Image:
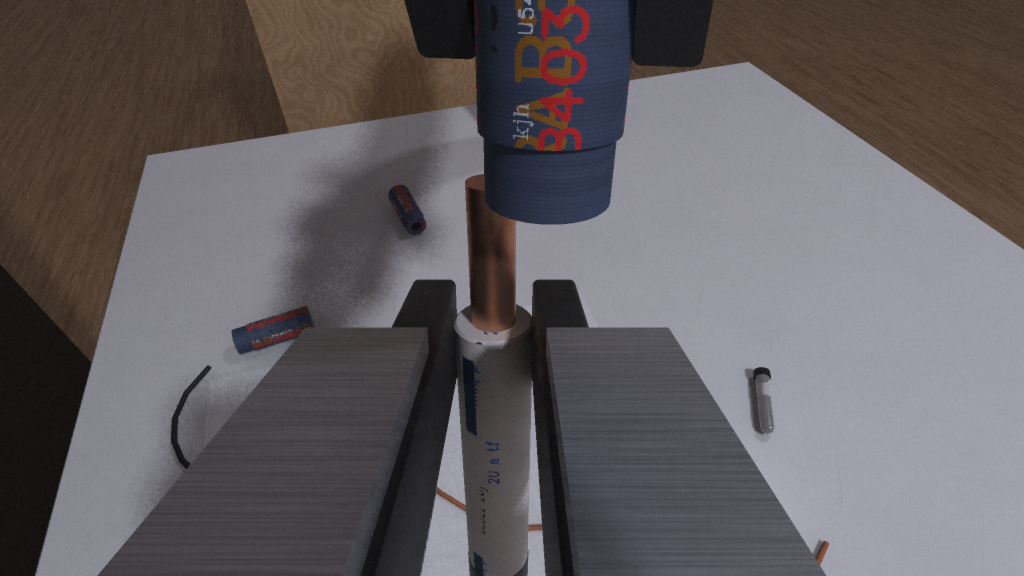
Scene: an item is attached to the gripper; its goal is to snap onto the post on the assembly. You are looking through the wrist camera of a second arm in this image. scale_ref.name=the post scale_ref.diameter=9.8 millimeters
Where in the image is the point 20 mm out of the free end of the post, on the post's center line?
(488, 69)

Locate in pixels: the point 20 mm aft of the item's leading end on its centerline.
(552, 78)

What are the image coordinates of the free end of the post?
(490, 181)

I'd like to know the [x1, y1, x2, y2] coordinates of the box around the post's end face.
[464, 173, 516, 190]

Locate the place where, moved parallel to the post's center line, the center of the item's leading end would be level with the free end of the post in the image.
(547, 200)

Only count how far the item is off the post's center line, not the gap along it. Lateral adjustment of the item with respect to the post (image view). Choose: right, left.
Left

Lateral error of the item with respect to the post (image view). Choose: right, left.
Right

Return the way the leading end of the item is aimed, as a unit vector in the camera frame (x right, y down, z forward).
[-0.01, 0.86, 0.51]

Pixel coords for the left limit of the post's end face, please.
(464, 181)

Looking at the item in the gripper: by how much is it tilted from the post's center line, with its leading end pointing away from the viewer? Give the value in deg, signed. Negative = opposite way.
0.4

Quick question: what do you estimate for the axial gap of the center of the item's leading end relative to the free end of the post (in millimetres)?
0.2

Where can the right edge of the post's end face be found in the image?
(516, 181)

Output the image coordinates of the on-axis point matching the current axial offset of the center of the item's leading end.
(490, 180)

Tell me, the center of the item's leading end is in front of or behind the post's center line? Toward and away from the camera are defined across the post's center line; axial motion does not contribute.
In front

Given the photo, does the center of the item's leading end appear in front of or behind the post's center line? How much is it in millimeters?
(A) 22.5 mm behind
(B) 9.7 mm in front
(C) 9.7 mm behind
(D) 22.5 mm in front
B

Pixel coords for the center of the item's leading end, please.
(547, 199)
